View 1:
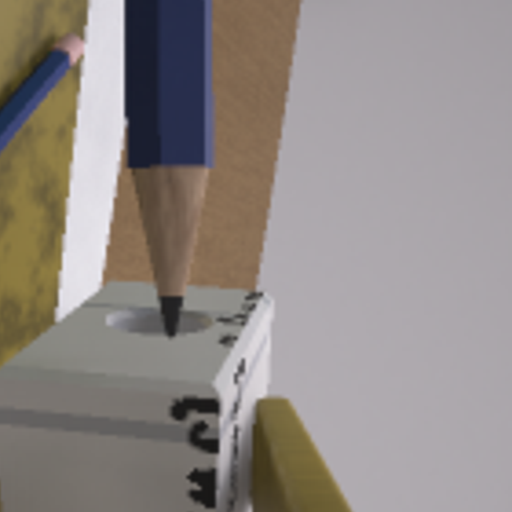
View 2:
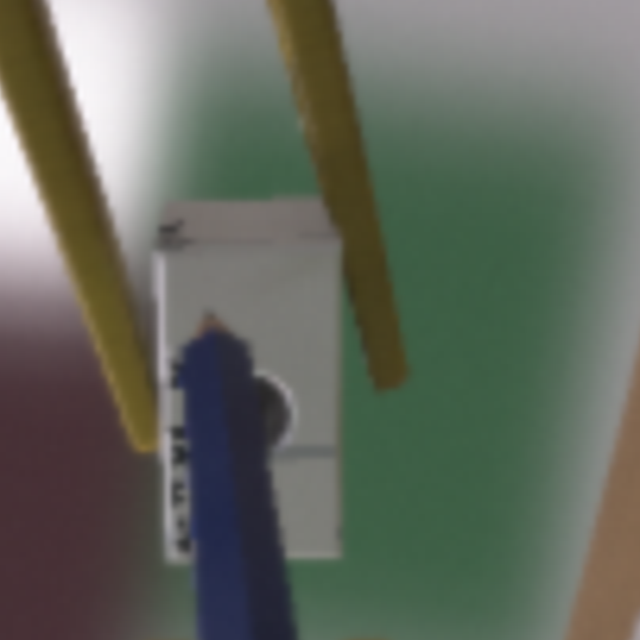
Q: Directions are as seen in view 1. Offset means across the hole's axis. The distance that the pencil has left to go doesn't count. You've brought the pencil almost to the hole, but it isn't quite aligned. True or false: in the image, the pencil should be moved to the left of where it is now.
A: True
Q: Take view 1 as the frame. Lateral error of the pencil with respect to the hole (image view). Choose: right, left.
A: Right
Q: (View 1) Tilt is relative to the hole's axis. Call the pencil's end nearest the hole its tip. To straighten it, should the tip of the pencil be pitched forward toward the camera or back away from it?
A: The tip should be pitched back away from the camera.
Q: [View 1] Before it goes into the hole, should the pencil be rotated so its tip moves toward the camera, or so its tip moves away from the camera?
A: It should be rotated so its tip moves away from the camera.
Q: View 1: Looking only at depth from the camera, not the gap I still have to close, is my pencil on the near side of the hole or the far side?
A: It's on the near side.
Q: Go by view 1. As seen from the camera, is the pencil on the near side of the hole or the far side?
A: near
